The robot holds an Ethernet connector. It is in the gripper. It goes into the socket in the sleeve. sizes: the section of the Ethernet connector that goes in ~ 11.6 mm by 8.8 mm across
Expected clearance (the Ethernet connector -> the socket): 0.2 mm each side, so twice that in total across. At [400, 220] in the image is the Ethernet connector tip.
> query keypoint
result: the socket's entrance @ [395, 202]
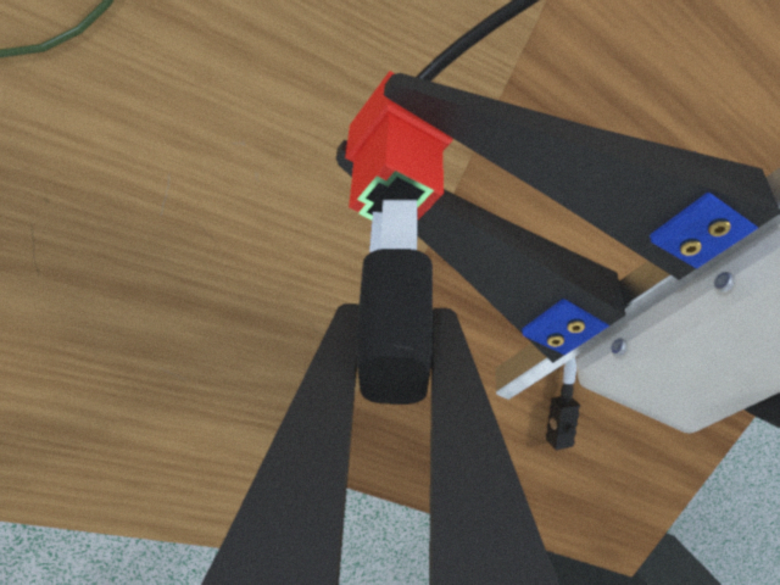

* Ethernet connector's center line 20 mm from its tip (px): [397, 296]
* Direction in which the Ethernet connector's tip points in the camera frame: [0.04, -0.77, 0.63]
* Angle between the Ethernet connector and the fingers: 0 deg
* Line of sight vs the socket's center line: 43 deg
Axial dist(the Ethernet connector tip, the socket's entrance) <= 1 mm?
No
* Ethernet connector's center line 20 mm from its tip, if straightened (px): [397, 296]
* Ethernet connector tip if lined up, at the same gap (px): [394, 217]
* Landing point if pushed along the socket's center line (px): [401, 205]
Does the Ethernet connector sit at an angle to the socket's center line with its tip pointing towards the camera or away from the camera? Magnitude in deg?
0 deg
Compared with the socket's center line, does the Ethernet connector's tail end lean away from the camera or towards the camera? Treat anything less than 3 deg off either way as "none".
none
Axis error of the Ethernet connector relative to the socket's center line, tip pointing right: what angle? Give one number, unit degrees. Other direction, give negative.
0
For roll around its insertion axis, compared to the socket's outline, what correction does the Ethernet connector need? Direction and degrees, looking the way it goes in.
Clockwise 34°
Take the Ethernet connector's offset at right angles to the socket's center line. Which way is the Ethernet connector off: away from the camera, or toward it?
away
